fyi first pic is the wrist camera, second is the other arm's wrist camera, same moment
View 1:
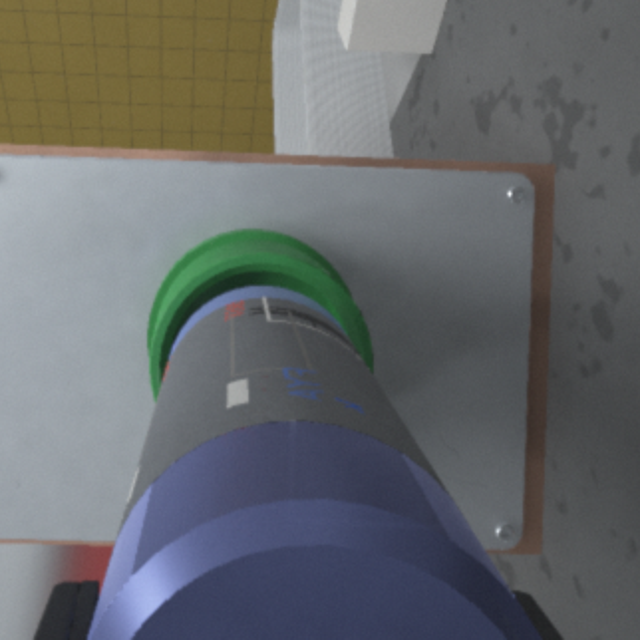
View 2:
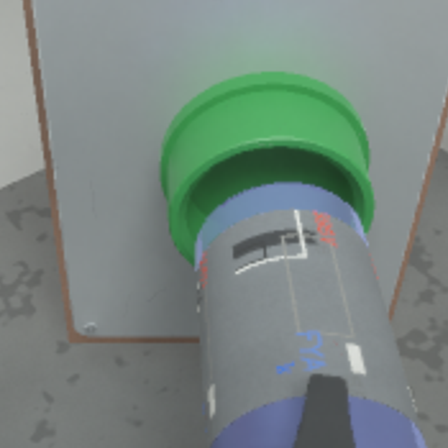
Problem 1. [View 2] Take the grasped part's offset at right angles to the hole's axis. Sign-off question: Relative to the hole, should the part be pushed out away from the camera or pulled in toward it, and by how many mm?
Out away from the camera, 0.8 mm
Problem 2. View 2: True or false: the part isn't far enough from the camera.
True
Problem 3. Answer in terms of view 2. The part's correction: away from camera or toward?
Away from the camera.
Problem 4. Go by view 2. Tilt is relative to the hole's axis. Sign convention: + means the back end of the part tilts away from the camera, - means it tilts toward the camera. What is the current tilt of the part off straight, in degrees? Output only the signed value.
-3
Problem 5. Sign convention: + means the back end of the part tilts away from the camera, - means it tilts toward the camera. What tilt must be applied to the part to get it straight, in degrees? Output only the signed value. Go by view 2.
+3
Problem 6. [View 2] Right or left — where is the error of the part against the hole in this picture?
Right
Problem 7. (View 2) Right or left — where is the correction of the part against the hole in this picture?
Left
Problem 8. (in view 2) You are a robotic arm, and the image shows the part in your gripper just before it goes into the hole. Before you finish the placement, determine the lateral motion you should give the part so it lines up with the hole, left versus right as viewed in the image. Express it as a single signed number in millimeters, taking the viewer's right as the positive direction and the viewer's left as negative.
-0.9 mm
